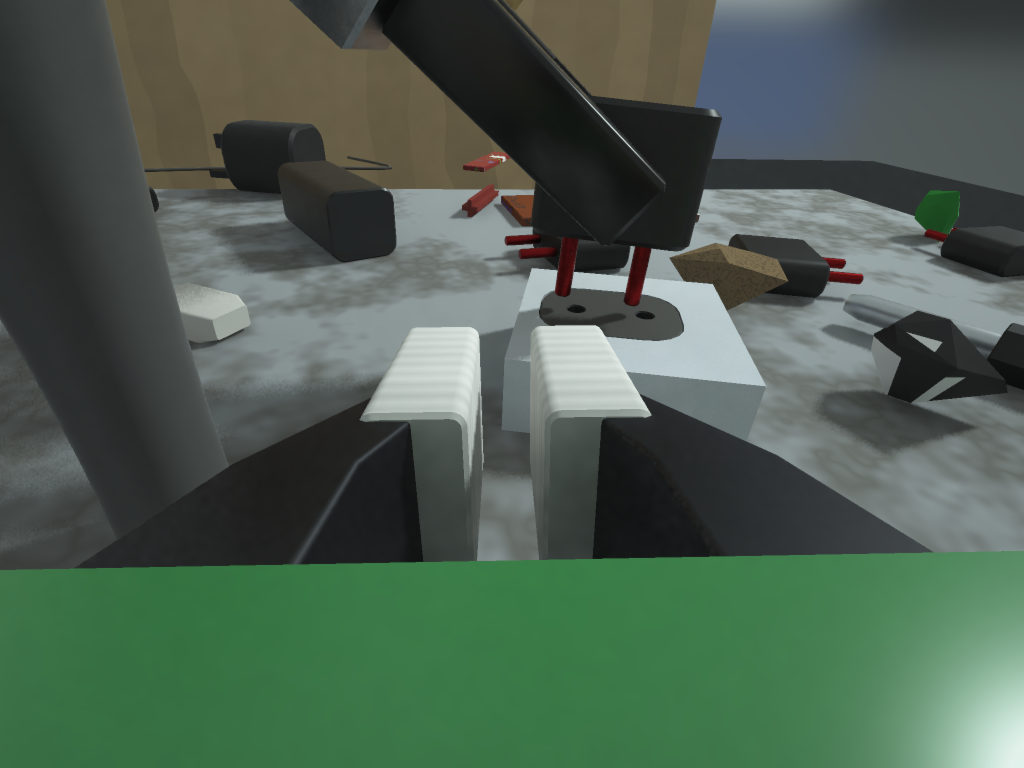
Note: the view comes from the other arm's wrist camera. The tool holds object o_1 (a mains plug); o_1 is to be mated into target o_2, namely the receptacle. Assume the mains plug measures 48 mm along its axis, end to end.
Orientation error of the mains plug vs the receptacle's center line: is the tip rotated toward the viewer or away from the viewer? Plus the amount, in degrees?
toward, 5.3°
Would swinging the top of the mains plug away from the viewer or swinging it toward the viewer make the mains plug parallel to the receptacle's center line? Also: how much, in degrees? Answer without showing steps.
toward, 5.3°
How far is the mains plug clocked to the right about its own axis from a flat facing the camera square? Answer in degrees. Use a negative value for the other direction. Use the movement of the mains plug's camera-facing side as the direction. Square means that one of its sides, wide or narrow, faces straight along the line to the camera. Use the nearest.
4.5
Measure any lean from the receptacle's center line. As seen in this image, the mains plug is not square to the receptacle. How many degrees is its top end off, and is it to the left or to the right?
2.4 degrees, to the right
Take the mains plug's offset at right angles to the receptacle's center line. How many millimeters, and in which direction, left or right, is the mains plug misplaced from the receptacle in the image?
4 mm, left
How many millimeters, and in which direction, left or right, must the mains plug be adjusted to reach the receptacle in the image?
4 mm, right
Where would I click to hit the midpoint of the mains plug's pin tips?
(596, 299)
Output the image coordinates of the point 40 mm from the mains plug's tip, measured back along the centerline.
(625, 139)
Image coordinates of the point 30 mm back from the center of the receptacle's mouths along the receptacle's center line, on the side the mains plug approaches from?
(627, 200)
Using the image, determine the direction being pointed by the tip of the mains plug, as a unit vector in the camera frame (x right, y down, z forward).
[-0.10, 0.88, 0.46]
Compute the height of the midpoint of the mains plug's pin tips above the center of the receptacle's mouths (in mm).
3 mm
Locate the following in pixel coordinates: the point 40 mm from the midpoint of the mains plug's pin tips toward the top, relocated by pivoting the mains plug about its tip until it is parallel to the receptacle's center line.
(618, 140)
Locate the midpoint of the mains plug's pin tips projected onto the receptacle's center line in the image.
(611, 300)
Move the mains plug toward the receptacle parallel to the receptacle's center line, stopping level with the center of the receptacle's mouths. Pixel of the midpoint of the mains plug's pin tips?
(594, 310)
